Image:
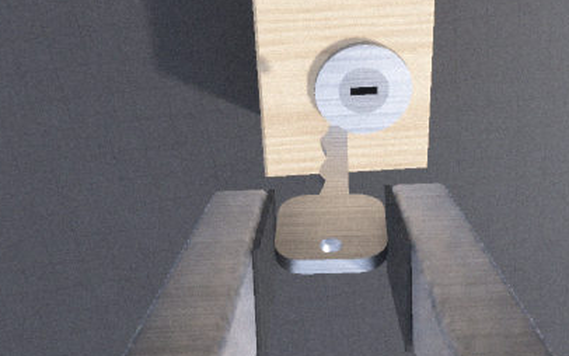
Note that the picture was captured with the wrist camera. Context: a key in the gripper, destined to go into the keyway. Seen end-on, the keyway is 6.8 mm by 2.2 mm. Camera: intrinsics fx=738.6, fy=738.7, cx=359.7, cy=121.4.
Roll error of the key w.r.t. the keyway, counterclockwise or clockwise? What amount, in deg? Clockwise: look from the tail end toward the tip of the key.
0°
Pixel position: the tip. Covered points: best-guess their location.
(332,129)
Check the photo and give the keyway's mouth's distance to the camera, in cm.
18.2 cm
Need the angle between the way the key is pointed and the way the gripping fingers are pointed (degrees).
19
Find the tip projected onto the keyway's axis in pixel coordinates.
(370,116)
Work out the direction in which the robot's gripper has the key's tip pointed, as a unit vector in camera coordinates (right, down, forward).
[-0.03, -0.47, 0.88]
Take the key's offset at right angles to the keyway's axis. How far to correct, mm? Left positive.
-9.1 mm
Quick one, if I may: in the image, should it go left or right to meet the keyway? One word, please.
right
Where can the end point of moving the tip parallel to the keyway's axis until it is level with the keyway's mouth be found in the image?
(328,102)
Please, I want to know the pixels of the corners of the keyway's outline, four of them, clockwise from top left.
(350,87), (377,86), (377,94), (350,95)
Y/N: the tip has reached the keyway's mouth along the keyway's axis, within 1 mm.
No
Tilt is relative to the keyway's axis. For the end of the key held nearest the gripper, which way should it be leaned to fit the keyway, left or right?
right
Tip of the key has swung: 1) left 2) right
2
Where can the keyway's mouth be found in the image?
(364,90)
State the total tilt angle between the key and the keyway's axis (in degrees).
5
